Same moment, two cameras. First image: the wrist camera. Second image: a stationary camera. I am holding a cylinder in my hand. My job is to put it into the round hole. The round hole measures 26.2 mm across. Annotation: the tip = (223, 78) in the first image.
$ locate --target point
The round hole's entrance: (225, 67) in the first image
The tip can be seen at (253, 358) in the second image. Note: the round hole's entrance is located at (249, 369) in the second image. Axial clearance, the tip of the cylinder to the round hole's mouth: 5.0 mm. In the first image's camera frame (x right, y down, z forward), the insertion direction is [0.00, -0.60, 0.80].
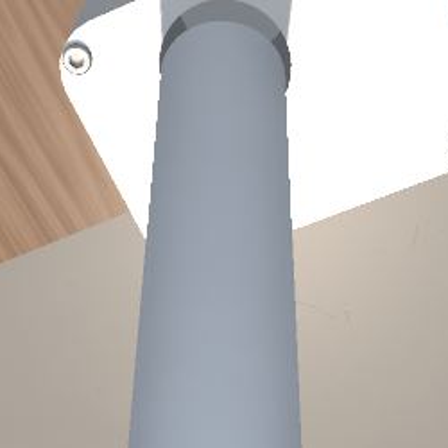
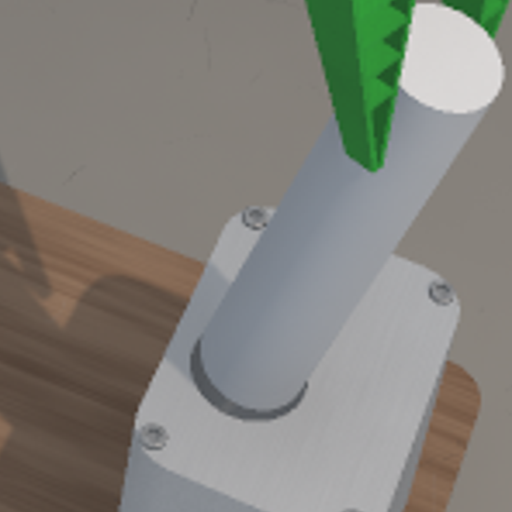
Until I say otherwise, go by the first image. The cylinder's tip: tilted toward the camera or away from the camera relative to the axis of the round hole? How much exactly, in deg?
Toward, 11.6 deg
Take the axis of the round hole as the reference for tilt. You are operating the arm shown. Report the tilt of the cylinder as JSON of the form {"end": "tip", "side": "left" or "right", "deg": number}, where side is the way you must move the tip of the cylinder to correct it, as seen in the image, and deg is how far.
{"end": "tip", "side": "right", "deg": 3.2}
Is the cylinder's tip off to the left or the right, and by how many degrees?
The left, 3.2°
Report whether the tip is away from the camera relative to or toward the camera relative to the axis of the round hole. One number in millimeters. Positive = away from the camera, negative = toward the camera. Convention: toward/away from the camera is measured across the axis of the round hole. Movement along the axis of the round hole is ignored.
0.5
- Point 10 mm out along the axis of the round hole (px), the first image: (223, 85)
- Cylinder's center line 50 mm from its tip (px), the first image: (219, 245)
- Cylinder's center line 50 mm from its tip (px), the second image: (325, 243)
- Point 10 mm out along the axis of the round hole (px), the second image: (255, 342)
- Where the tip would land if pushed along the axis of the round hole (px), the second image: (250, 371)
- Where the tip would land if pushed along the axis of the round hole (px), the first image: (224, 69)
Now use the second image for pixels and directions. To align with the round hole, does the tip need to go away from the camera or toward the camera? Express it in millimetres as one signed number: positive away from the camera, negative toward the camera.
0.5
